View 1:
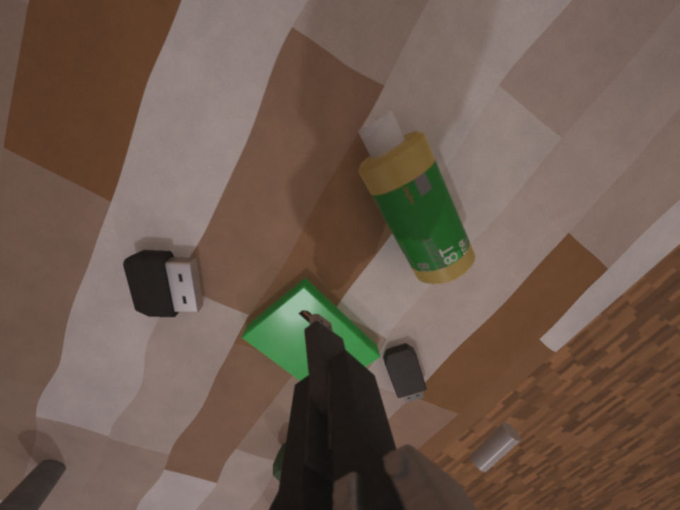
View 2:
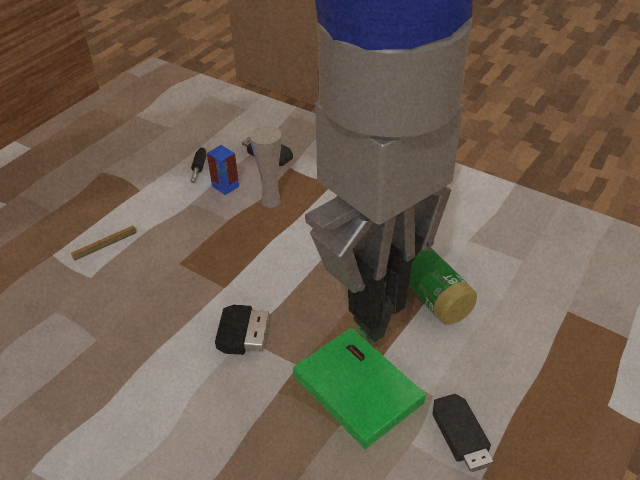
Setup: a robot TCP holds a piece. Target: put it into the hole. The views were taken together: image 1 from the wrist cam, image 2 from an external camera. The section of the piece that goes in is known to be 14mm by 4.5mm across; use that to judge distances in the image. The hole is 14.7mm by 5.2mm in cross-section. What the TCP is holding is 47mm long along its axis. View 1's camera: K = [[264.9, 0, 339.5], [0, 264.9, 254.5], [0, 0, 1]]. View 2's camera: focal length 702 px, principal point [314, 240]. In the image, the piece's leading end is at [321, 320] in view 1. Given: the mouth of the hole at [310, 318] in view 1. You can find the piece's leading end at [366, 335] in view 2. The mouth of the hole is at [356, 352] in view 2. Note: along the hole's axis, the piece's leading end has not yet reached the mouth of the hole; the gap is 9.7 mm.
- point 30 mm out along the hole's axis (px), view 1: [308, 359]
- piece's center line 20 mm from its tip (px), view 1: [327, 352]
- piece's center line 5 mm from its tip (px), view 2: [367, 331]
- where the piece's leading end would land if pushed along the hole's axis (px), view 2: [365, 344]
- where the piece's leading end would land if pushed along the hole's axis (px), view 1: [321, 309]

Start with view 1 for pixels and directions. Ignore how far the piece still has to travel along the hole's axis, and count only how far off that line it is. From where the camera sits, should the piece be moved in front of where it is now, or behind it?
behind

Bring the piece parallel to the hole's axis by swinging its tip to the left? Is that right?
no

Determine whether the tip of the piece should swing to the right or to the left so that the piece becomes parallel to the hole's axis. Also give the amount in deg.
right, 8°

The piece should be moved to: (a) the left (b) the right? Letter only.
a

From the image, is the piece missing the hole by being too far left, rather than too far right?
No

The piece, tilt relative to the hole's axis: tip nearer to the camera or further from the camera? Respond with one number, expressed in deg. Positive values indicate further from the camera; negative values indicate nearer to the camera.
-8

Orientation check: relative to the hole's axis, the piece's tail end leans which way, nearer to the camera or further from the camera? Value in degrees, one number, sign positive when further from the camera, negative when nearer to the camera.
+8
